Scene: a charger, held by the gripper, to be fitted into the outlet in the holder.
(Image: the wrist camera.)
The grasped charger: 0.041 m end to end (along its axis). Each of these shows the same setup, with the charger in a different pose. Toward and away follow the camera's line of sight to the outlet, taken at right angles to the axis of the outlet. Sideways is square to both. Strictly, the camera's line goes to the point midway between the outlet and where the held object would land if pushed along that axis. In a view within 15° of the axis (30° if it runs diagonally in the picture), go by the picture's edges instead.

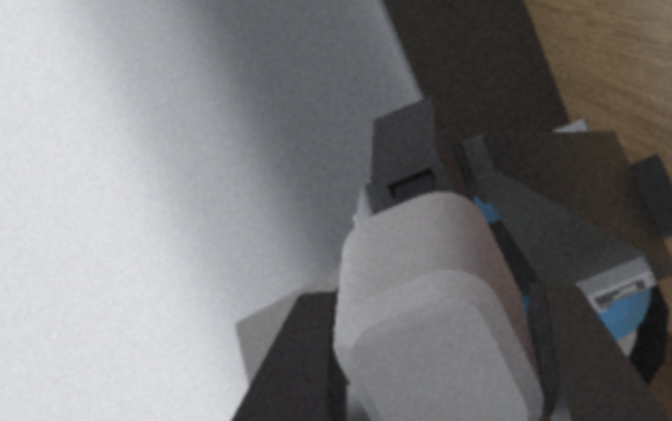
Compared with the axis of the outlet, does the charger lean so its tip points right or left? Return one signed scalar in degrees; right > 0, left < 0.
0
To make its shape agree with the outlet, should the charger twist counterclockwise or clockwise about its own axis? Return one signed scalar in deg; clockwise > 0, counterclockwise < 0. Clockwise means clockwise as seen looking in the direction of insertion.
0
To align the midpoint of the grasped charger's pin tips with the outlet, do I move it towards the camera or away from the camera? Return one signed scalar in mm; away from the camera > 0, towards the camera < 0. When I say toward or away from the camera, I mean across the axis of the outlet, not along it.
0
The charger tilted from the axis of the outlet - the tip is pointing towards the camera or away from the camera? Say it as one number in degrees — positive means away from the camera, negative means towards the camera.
0
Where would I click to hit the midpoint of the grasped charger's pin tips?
(430, 215)
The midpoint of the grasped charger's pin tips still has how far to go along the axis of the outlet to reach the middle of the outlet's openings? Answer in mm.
0 mm

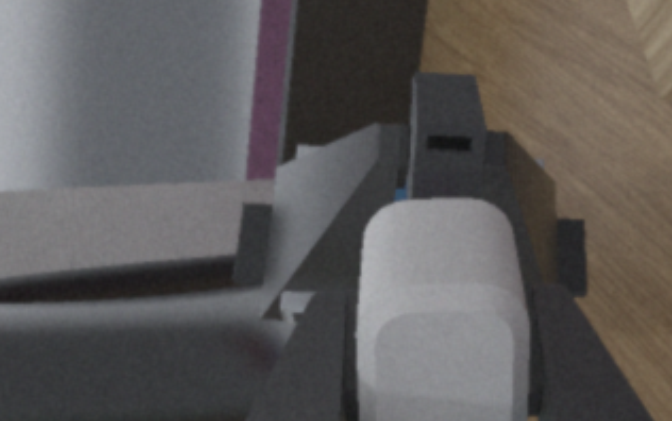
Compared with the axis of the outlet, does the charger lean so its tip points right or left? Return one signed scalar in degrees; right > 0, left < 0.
1
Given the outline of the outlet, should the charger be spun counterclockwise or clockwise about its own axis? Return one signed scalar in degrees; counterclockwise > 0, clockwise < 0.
-5
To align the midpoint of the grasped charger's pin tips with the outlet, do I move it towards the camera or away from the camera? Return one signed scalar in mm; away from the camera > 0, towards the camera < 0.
-2
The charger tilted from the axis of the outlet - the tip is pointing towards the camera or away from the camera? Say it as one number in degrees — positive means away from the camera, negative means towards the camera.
-2
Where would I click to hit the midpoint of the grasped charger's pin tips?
(435, 210)
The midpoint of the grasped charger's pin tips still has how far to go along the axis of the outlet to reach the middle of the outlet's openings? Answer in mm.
7 mm

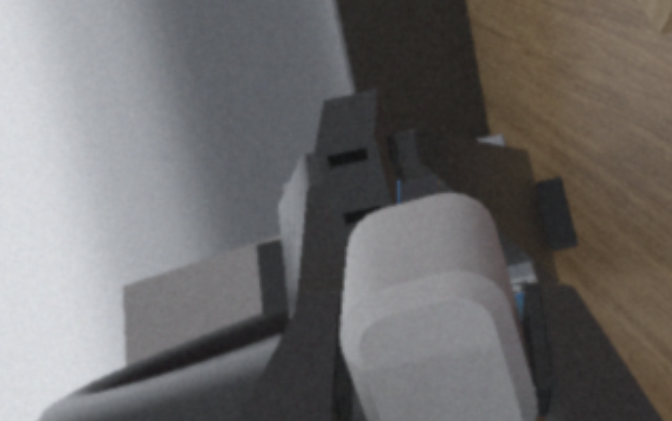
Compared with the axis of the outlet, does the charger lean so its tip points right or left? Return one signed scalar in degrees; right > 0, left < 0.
0
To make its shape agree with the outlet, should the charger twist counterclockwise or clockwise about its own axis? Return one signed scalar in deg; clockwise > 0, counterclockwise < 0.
3
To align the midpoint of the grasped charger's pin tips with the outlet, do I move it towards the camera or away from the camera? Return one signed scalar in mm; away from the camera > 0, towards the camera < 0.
10
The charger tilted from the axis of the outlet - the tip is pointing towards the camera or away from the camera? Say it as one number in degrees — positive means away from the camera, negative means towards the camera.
0
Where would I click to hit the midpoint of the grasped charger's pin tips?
(430, 215)
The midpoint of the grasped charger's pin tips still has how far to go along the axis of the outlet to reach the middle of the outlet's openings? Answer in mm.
28 mm

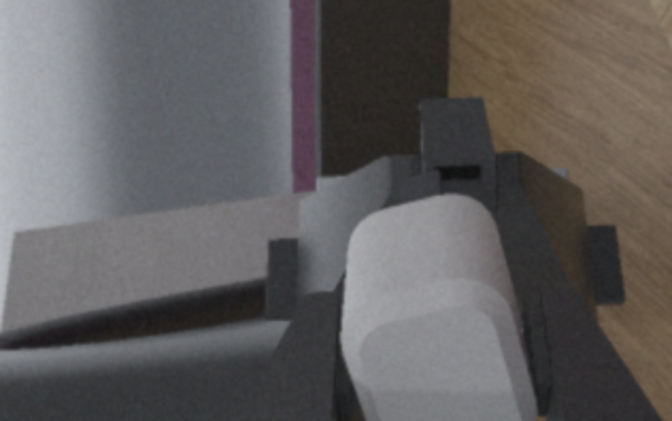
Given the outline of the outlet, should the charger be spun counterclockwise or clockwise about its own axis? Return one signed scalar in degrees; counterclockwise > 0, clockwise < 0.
-13
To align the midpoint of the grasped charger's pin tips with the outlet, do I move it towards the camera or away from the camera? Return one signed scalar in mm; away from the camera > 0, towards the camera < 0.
1
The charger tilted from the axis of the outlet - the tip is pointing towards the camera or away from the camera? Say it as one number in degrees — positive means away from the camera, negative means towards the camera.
-2
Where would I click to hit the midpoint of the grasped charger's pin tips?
(430, 210)
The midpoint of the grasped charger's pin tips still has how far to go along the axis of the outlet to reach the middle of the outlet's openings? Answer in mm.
2 mm

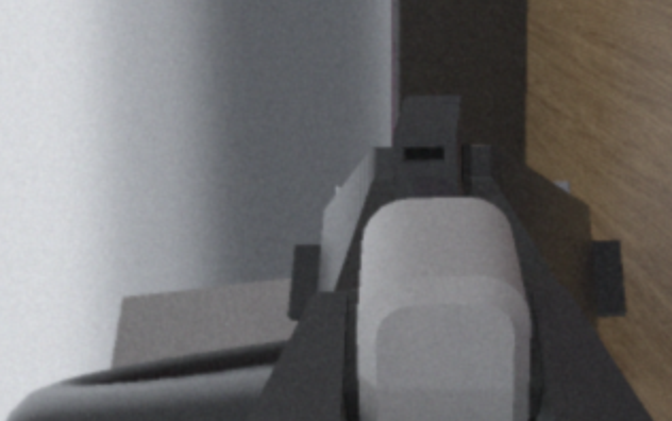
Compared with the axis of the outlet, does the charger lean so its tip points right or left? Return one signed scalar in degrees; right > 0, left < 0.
-7
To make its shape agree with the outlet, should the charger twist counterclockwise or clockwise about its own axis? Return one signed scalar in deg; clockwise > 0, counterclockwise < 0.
-2
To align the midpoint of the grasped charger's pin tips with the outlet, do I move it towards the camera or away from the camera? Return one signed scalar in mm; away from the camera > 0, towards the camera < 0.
4
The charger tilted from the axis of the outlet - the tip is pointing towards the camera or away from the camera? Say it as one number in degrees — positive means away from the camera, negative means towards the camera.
-3
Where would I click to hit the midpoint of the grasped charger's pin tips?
(433, 215)
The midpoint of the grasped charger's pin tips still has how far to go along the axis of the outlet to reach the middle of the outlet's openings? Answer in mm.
20 mm

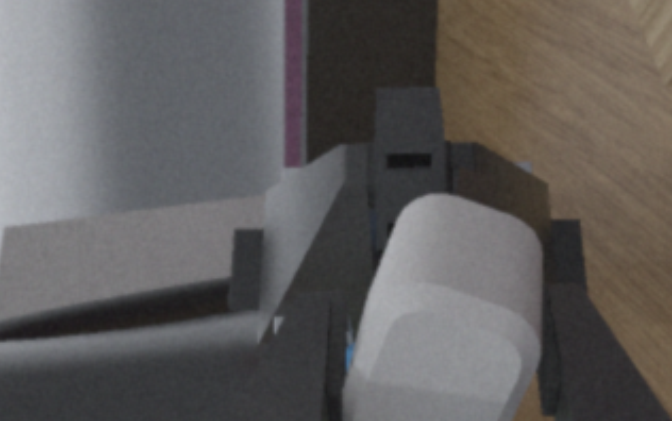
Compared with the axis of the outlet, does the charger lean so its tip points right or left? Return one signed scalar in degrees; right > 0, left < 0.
9
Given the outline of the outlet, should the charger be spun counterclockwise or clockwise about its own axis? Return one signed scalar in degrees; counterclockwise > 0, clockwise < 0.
19
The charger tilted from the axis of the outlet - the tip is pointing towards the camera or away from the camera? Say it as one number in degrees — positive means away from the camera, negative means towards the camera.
-4
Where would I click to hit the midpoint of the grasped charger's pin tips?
(464, 206)
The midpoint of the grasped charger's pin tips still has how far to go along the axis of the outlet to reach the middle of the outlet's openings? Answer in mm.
4 mm

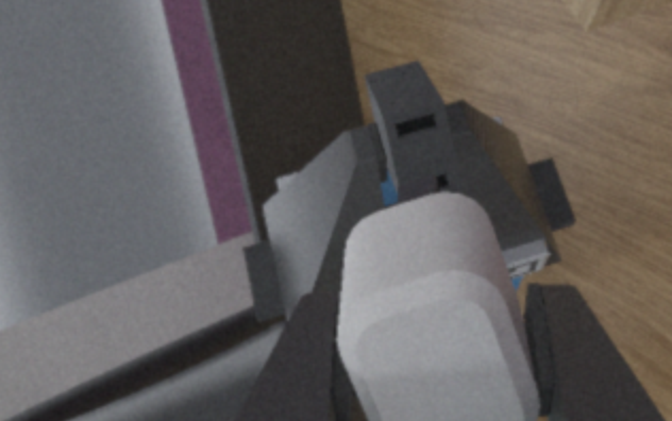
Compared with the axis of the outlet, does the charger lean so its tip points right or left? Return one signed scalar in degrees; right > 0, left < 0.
10
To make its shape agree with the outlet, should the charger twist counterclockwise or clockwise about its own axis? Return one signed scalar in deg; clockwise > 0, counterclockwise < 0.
7
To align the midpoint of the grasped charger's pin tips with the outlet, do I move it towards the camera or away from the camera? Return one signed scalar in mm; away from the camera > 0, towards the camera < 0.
2
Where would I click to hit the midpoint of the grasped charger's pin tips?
(430, 215)
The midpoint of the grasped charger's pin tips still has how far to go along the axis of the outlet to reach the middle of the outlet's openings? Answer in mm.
24 mm
